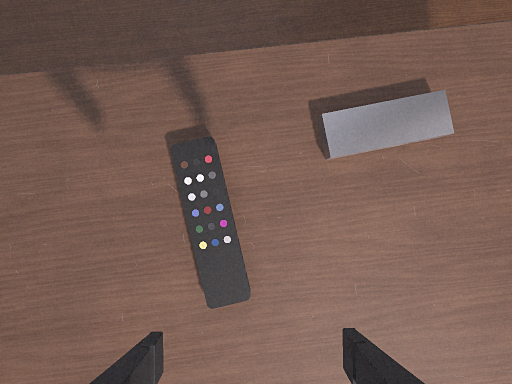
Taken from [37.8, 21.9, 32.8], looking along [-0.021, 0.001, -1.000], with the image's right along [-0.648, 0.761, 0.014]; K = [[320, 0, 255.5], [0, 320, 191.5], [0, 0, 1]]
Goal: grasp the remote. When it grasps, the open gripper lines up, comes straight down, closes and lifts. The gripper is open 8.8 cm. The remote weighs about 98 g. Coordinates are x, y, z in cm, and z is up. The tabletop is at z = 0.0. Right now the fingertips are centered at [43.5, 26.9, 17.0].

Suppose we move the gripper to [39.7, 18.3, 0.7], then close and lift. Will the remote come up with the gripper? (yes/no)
yes

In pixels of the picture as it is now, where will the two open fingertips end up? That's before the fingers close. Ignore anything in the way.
[167, 188] and [255, 187]

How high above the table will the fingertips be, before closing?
0.7 cm
